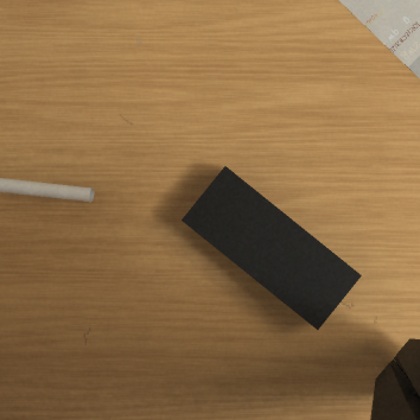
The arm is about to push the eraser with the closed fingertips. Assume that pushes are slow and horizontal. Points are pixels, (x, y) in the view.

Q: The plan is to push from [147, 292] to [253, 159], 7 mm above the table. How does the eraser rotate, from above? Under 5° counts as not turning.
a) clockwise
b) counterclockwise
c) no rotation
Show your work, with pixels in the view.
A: In the view, it goes mostly up.
The center of mass is at [271, 247].
The push's line passes left of the center of mass.
Pushing up, left of the center of mass, turns it clockwise.
Answer: a
